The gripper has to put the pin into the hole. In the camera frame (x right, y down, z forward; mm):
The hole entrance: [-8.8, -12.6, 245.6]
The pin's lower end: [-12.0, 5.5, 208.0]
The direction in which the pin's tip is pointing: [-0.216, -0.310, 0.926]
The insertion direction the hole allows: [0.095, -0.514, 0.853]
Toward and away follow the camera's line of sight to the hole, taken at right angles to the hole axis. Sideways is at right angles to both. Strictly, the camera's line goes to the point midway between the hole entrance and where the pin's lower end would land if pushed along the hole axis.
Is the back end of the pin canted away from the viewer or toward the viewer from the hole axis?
Toward

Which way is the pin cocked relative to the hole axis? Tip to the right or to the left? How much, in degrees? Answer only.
14° left

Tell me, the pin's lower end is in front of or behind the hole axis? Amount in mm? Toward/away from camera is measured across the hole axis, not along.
4.0 mm in front
